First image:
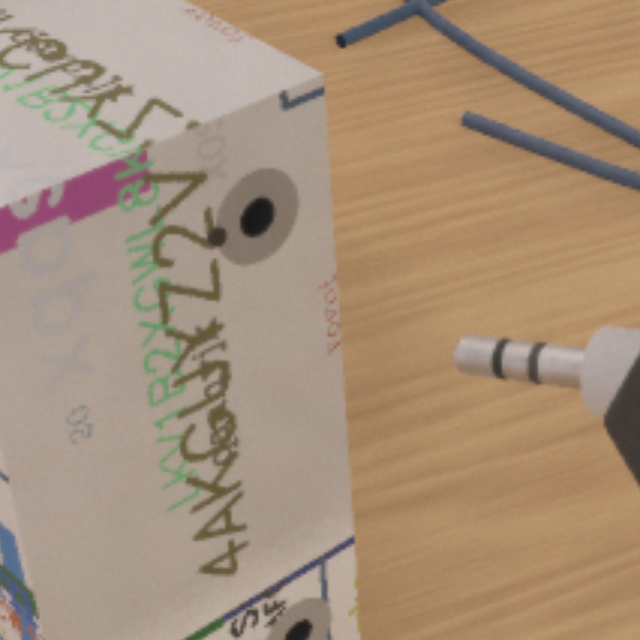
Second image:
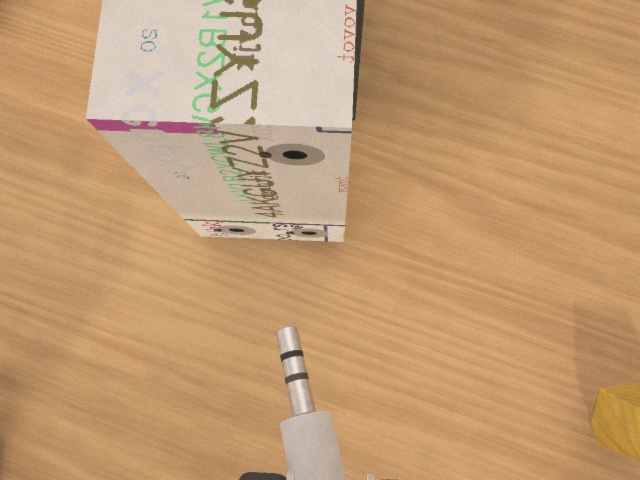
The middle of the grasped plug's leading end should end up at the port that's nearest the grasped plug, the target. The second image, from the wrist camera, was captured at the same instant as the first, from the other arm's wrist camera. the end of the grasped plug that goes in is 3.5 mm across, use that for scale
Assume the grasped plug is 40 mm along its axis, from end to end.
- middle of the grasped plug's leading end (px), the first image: (461, 353)
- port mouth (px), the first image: (257, 217)
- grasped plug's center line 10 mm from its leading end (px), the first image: (561, 366)
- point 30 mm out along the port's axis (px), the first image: (476, 351)
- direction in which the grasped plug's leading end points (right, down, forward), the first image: [-0.87, -0.13, 0.48]
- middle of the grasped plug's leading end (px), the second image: (285, 327)
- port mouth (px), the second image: (294, 154)
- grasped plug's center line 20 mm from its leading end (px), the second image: (314, 461)
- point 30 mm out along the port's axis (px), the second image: (284, 340)
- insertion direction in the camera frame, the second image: [0.05, -0.97, 0.22]
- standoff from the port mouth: 28.0 mm
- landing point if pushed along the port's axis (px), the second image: (295, 157)
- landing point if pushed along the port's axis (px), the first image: (259, 228)
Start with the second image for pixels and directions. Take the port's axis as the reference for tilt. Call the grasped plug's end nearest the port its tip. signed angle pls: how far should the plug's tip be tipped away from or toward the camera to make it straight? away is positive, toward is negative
-14.7°
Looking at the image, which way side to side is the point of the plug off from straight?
Left
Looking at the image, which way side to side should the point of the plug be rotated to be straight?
Right
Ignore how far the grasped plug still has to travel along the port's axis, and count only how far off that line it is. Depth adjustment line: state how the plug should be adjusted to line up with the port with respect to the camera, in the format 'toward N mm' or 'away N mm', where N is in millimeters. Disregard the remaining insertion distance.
toward 1.3 mm
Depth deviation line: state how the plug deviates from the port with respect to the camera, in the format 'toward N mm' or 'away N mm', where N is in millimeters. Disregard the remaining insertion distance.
away 1.3 mm
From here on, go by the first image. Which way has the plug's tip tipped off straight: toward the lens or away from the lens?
Toward the lens, by 1.6°.
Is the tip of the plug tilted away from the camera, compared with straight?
No
